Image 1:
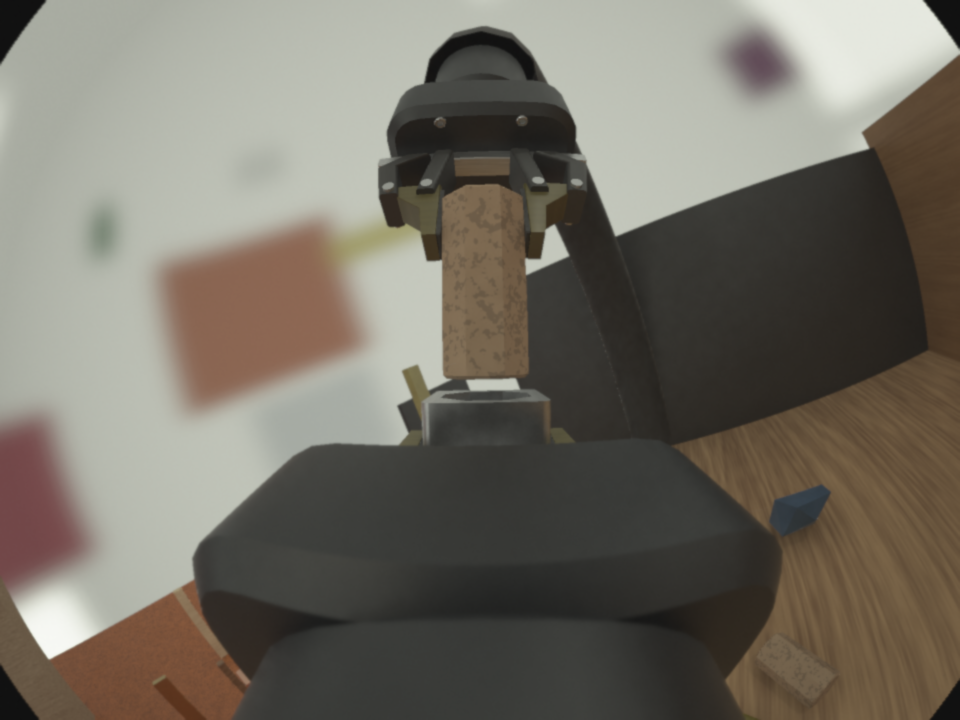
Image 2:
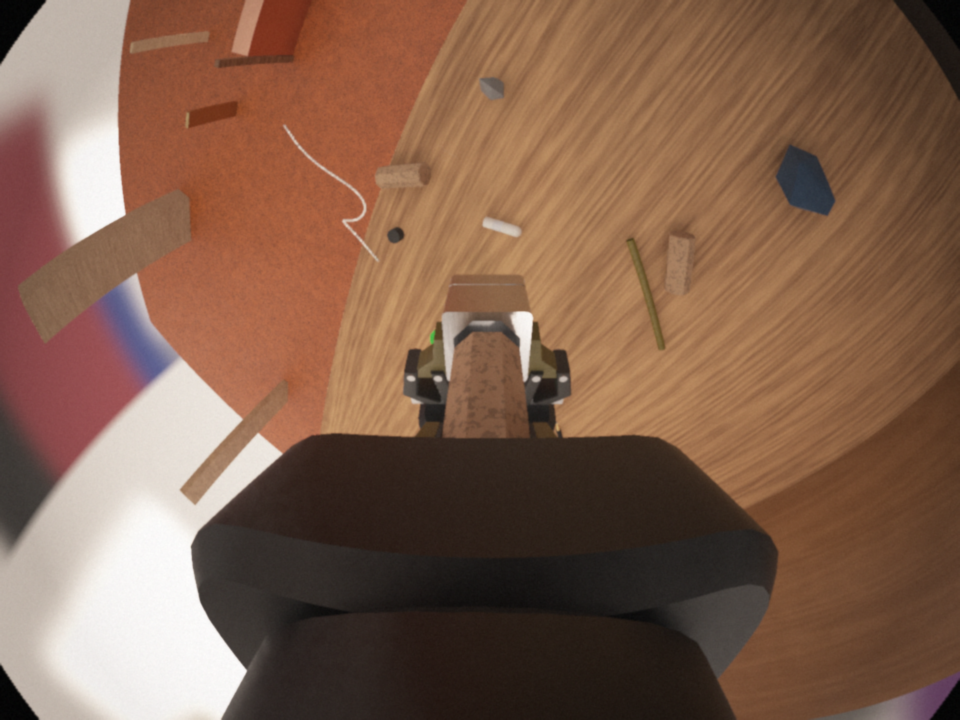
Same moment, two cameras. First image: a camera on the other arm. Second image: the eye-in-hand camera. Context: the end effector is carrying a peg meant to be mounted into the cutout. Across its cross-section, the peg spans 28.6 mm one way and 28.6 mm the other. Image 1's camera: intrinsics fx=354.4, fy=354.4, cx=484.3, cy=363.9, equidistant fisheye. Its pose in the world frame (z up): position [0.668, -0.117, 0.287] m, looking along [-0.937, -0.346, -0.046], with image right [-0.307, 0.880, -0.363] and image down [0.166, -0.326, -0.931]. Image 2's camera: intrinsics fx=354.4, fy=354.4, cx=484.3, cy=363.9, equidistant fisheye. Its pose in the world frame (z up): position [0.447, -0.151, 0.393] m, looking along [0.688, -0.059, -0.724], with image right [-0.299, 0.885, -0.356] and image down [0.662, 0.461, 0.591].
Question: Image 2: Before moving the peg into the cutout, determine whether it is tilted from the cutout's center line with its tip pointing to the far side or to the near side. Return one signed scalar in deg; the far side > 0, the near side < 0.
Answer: 0
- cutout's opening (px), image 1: (486, 395)
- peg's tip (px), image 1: (485, 377)
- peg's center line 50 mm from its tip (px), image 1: (483, 238)
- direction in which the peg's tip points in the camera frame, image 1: [0.02, 1.00, 0.02]
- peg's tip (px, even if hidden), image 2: (486, 357)
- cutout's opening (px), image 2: (487, 349)
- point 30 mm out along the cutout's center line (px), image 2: (486, 393)
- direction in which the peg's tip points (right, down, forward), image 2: [0.01, -0.60, 0.80]
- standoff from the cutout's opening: 0.0063 m
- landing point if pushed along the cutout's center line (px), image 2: (487, 349)
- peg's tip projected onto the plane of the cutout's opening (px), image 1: (486, 395)
